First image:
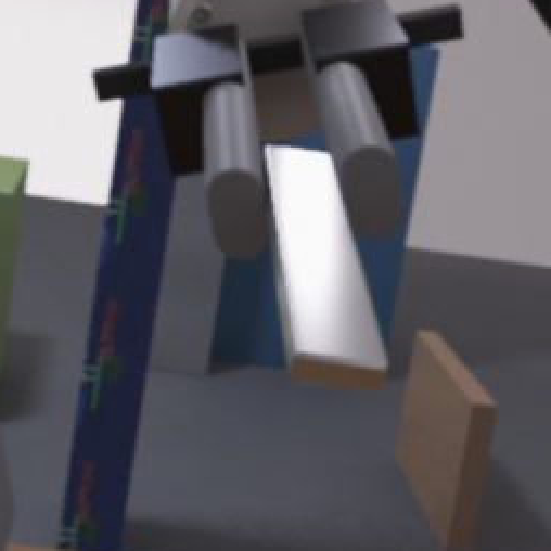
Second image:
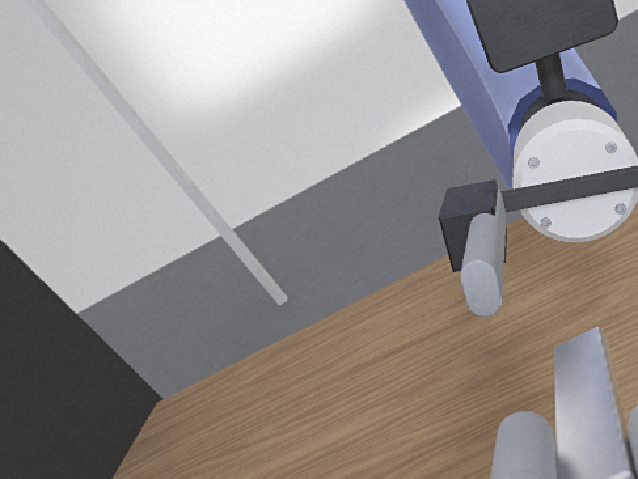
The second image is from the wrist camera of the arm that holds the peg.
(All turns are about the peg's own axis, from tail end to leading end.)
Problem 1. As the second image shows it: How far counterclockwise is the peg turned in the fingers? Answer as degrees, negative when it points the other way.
20
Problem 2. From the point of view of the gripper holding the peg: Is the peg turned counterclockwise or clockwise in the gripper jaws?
Counterclockwise
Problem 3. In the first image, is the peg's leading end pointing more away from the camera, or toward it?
Toward
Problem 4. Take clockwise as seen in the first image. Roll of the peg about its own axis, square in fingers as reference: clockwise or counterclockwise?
Clockwise
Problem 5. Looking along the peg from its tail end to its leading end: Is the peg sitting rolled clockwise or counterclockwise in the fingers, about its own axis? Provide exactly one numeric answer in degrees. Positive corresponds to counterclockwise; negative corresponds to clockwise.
20
